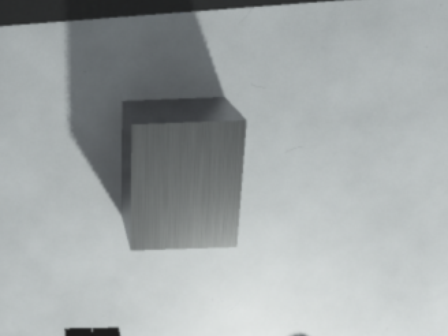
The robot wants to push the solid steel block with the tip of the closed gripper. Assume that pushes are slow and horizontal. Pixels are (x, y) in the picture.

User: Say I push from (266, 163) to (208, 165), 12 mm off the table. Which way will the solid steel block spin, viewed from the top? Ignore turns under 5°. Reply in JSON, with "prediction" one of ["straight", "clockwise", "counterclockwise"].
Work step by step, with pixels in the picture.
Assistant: In the picture, it goes mostly left.
The center of mass is at (178, 172). Projected to the push's height, it's at (175, 166).
The push's line passes through the center of mass.
Pushing left, through the center of mass, slides it with almost no turn.
Answer: {"prediction": "straight"}
